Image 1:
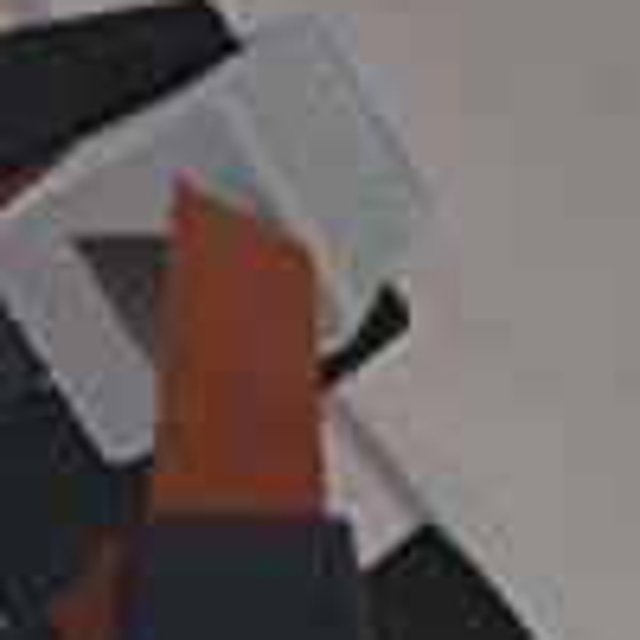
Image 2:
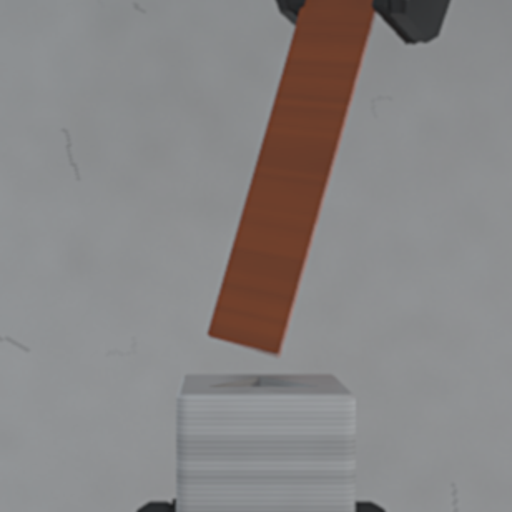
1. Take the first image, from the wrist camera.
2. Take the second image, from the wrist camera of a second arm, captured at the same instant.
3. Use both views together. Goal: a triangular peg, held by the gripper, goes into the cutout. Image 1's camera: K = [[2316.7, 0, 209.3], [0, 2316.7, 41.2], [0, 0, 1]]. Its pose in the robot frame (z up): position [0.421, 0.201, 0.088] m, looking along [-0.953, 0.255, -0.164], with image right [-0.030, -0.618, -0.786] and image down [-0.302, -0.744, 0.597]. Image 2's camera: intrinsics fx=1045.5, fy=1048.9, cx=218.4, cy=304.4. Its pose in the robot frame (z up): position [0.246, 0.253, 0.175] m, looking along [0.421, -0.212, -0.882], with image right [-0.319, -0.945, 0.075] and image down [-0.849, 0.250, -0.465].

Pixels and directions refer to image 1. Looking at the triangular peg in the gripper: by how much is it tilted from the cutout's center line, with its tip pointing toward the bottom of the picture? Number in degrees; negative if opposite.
-9.6
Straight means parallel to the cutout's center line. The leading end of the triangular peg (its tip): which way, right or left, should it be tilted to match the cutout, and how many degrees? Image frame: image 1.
Right, 14.3°
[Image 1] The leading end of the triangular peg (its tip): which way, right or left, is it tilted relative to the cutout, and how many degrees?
Left, 14.3°
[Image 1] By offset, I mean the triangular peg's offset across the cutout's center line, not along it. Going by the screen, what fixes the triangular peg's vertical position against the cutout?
Bring it lower
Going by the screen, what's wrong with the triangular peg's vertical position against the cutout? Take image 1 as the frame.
It's high
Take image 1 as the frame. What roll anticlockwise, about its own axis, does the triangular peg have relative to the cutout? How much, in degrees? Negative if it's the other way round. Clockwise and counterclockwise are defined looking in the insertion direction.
-35.3
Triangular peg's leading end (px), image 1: (220, 248)
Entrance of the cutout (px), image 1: (157, 287)
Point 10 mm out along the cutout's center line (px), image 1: (106, 345)
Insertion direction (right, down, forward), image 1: [0.27, -0.23, 0.94]
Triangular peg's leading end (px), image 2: (254, 349)
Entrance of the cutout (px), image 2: (262, 383)
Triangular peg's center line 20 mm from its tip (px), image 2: (304, 174)
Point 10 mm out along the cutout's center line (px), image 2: (262, 285)
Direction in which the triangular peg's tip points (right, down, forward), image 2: [-0.28, 0.96, -0.08]
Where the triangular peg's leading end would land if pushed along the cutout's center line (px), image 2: (254, 376)
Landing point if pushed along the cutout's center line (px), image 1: (233, 233)
